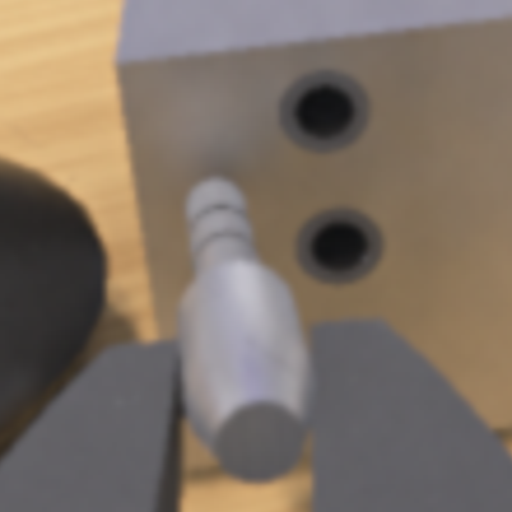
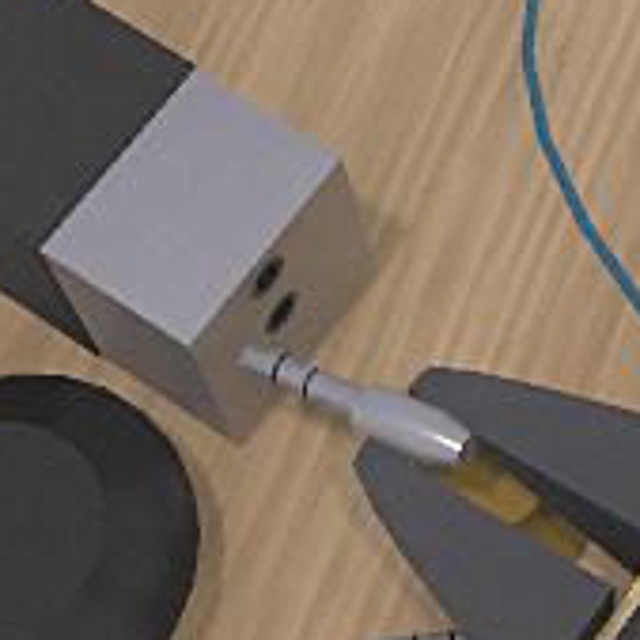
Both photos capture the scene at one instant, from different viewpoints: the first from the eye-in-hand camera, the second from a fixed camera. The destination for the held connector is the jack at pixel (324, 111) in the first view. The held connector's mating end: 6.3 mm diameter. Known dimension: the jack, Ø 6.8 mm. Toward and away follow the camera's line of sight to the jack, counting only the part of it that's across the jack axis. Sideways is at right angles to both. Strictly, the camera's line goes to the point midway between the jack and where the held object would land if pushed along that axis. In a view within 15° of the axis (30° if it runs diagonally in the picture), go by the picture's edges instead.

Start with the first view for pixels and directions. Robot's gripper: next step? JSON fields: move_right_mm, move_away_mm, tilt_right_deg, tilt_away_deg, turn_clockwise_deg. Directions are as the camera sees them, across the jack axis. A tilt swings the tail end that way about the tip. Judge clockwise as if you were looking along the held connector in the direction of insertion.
{"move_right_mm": 12.6, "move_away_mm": -8.8, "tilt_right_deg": -5, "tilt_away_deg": 10, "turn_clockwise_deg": 0}
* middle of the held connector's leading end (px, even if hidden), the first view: (214, 204)
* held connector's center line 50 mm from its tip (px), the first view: (256, 422)
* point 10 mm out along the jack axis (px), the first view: (330, 156)
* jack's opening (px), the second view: (267, 277)
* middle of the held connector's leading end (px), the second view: (245, 352)
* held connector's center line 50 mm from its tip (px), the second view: (452, 445)
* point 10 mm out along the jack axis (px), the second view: (306, 302)
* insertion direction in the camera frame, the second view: [-0.83, -0.46, 0.30]
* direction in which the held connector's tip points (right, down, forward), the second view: [-0.87, -0.30, 0.40]
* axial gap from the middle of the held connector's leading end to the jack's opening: 3.2 mm
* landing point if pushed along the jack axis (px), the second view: (233, 344)
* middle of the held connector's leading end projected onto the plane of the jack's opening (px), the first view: (214, 189)
